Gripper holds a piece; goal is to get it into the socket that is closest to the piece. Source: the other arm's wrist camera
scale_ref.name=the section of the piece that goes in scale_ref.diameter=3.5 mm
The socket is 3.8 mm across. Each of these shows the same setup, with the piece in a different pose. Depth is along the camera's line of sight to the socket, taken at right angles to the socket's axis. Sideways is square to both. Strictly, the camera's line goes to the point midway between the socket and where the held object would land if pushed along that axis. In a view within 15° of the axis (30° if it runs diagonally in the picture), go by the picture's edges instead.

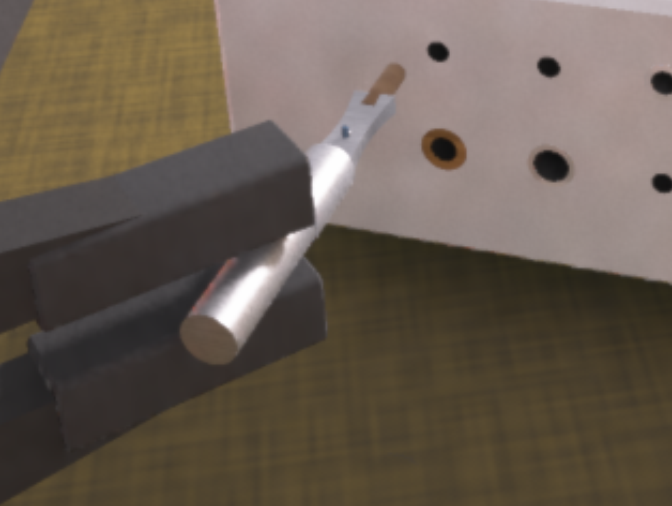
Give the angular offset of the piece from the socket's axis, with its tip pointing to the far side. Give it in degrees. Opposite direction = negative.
0
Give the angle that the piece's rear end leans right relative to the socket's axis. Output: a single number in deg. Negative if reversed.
+1
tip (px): (395, 72)

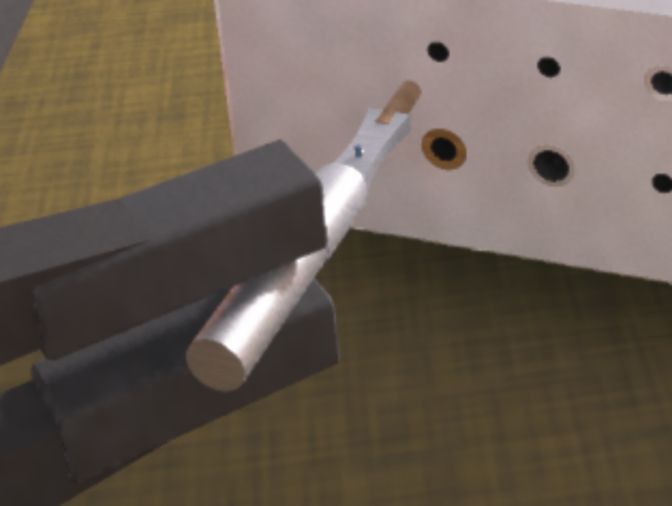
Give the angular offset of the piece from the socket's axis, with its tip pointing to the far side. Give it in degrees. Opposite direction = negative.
0
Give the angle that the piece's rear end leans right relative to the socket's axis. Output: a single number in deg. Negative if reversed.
0
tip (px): (411, 90)

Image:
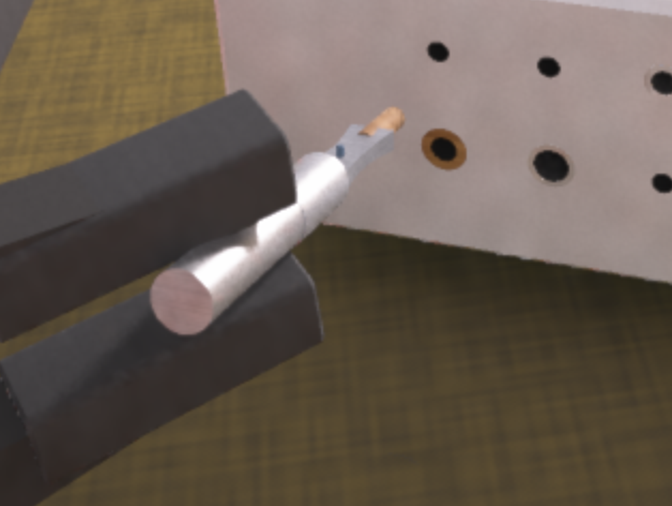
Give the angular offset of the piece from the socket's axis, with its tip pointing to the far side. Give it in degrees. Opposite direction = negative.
+12
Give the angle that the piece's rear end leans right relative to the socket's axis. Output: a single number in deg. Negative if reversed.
-7
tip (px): (394, 117)

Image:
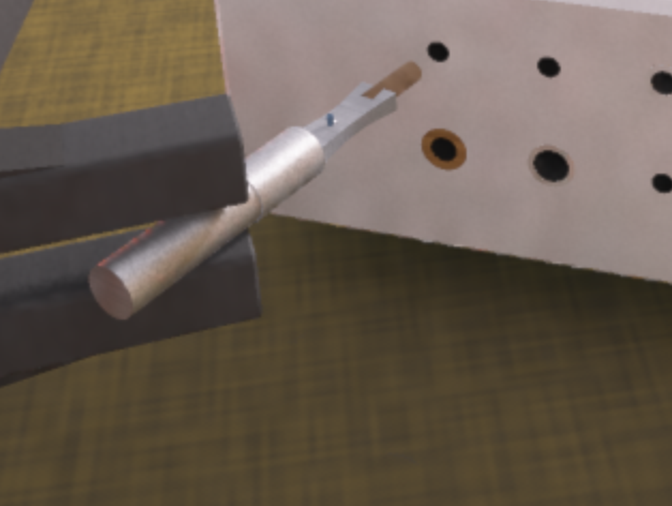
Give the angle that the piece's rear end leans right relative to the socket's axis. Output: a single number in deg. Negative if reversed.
-13
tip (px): (413, 70)
